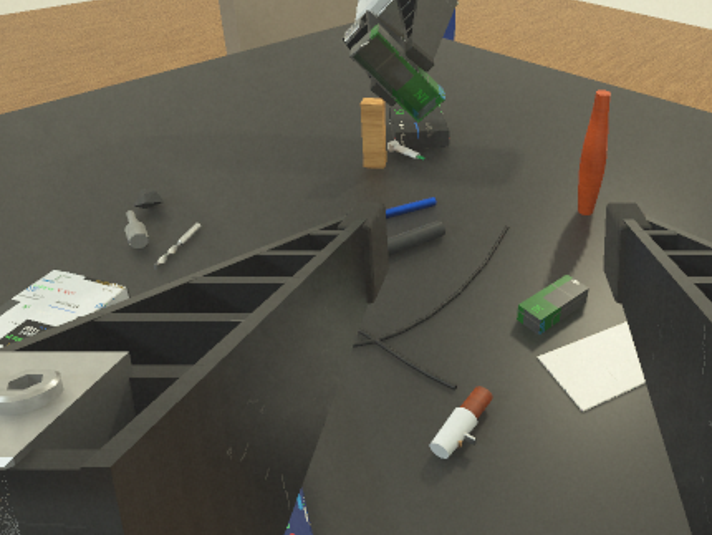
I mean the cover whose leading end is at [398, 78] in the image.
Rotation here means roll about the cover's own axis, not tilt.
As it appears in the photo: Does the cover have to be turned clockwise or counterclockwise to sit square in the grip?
Counterclockwise
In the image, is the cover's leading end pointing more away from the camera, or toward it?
Toward
